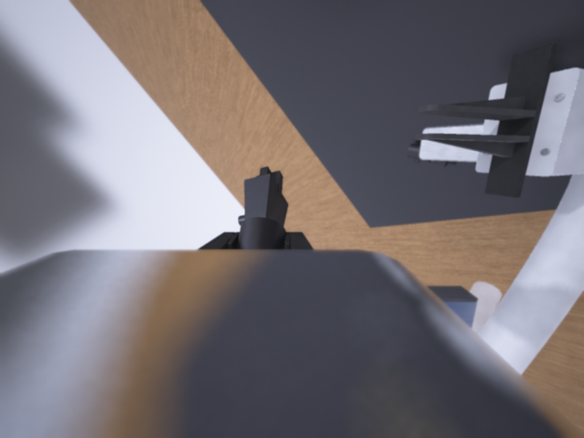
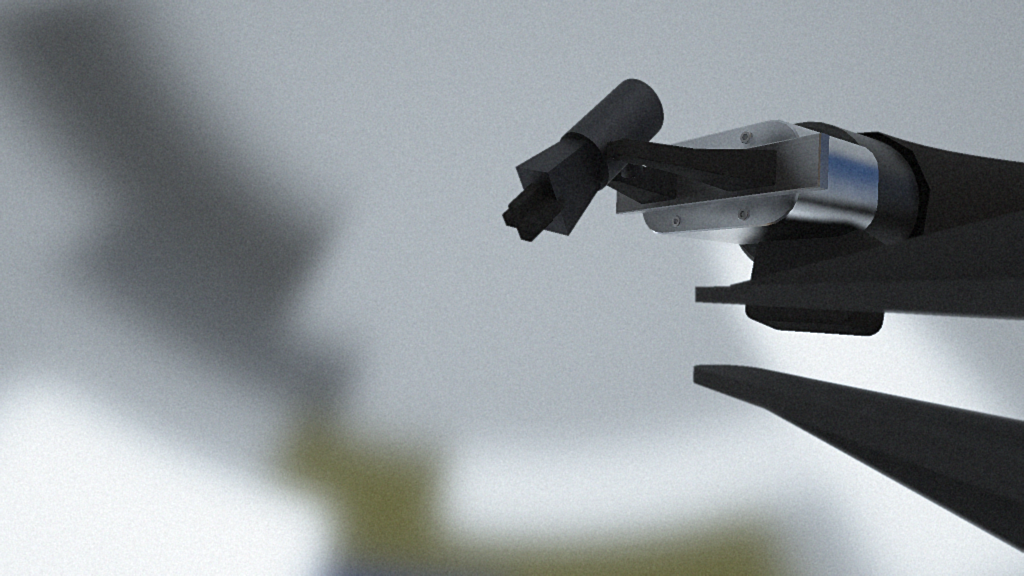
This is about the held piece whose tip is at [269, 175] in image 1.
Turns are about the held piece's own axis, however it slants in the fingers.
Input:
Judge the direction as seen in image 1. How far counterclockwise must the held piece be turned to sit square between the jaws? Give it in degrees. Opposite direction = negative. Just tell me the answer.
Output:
-20
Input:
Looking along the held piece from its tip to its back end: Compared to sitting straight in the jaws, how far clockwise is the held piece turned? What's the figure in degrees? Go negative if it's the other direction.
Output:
20
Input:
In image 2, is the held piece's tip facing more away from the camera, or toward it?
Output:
Toward
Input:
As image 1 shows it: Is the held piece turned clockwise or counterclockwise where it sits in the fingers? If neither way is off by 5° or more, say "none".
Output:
Counterclockwise
